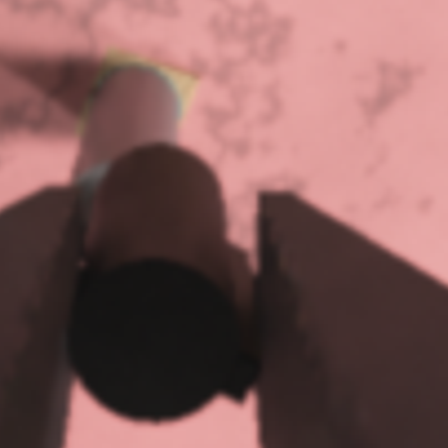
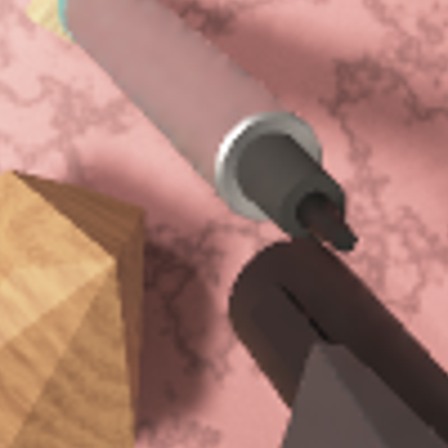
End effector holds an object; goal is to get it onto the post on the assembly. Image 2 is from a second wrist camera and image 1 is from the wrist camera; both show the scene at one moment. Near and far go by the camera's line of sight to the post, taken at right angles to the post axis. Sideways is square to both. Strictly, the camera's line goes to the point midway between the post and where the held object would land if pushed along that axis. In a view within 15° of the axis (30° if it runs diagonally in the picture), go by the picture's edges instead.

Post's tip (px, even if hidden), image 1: (111, 267)
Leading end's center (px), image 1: (159, 206)
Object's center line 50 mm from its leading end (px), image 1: (153, 331)
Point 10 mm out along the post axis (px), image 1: (107, 290)
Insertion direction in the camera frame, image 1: [0.03, -0.18, 0.98]
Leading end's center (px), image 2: (288, 298)
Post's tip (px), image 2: (345, 241)
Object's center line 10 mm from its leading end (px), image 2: (321, 337)
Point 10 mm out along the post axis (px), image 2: (381, 278)
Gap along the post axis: 0.6 mm
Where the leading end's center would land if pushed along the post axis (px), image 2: (287, 296)
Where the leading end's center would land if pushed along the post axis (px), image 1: (159, 205)
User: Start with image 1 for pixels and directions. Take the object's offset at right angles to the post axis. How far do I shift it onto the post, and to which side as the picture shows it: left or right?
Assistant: 5.3 mm to the left
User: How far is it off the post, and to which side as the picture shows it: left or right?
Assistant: 5.3 mm to the right
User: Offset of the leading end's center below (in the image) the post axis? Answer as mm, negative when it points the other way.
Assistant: -7.0
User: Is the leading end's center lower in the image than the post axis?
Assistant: No
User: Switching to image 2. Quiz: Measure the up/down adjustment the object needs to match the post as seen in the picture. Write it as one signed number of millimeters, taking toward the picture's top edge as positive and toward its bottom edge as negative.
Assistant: +8.8 mm
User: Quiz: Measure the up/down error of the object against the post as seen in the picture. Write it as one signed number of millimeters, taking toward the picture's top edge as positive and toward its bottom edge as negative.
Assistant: -8.8 mm
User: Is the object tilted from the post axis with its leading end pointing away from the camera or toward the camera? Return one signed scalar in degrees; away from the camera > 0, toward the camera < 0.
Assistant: 0
